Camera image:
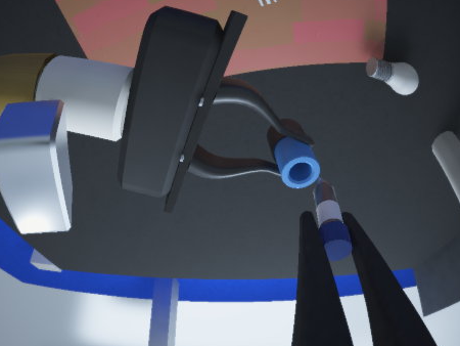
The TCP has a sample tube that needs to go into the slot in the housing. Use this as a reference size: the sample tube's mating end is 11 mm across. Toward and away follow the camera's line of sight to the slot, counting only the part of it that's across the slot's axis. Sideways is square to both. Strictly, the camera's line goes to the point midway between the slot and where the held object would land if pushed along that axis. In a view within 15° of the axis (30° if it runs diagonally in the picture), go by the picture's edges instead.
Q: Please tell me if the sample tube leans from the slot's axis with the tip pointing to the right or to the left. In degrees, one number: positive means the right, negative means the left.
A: 7
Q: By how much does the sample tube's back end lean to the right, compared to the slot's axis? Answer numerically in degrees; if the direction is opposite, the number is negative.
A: -7
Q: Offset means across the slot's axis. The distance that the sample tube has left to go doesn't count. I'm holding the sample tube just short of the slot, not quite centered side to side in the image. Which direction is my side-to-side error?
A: Rightward.
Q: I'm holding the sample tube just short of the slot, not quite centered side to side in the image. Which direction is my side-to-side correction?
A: Leftward.
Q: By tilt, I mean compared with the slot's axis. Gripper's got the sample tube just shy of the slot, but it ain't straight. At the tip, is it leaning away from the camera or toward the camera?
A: Away
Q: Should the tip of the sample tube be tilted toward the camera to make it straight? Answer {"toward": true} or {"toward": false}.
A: {"toward": true}
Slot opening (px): [301, 173]
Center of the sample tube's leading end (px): [320, 179]
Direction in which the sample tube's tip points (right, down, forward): [0.19, -0.68, 0.71]
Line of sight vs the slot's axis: 41 degrees
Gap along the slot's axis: 8.1 mm
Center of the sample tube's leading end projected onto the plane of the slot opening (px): [316, 170]
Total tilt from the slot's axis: 10 degrees
